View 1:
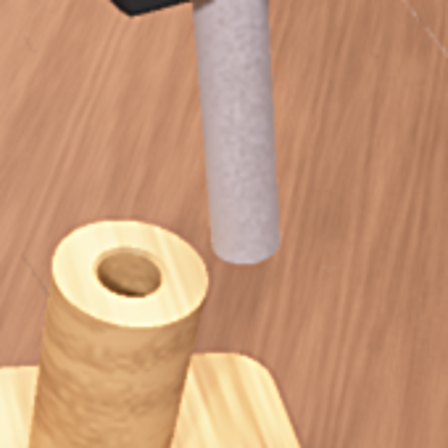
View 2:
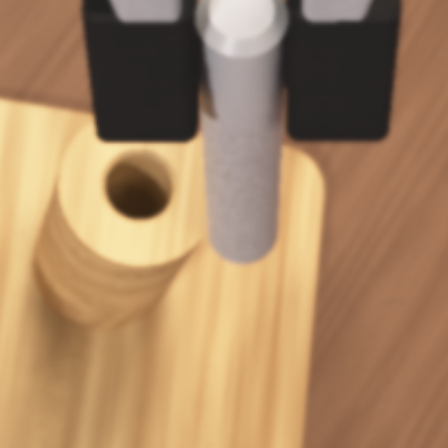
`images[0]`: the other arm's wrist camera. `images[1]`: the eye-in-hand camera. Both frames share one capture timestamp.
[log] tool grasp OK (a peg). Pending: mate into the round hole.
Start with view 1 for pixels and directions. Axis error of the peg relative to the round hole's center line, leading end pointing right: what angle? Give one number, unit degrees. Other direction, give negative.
13
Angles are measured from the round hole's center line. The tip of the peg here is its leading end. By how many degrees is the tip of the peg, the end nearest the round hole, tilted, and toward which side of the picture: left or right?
13° to the right
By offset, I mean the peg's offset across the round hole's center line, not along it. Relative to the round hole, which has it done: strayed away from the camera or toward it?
toward
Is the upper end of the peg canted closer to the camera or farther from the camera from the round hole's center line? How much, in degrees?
1° farther
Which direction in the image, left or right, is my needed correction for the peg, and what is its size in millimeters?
Left, 12.9 mm
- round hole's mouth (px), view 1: [130, 271]
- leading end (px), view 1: [246, 250]
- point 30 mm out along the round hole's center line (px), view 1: [166, 70]
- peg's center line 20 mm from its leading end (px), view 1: [236, 107]
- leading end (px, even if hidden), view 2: [243, 235]
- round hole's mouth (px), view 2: [139, 186]
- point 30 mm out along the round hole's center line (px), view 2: [181, 102]
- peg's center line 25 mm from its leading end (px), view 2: [242, 139]
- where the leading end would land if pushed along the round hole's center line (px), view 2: [228, 253]
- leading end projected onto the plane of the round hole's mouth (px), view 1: [233, 302]
